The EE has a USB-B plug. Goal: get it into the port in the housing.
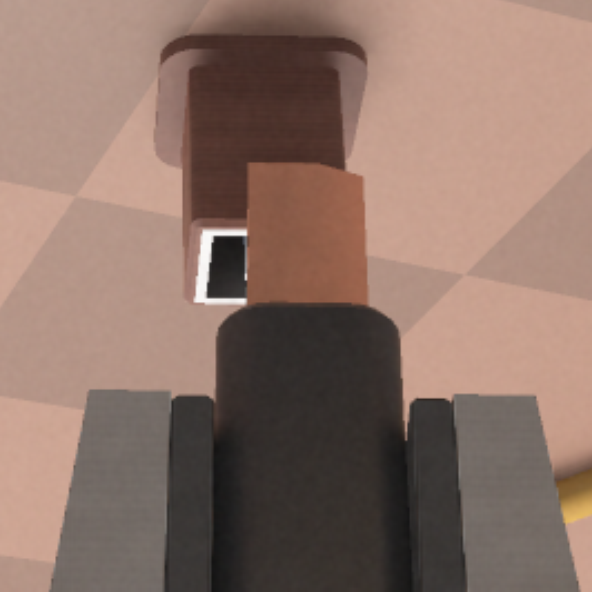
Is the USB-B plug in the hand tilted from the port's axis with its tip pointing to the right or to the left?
right

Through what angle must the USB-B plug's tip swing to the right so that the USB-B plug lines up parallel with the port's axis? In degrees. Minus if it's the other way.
-2

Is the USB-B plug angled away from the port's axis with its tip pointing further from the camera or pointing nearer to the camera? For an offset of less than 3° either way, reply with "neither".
further

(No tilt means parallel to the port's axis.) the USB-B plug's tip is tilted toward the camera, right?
no

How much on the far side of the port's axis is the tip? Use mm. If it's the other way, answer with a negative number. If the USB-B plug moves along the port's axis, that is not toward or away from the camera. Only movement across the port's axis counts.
-11.1

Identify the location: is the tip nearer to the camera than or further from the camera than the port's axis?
nearer

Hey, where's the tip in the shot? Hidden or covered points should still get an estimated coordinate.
(304, 200)

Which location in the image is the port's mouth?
(264, 267)

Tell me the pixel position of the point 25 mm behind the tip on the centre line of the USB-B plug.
(309, 545)

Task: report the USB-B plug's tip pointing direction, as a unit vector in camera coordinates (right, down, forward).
[0.01, -0.73, 0.68]

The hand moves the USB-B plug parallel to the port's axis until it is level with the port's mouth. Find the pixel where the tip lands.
(303, 179)
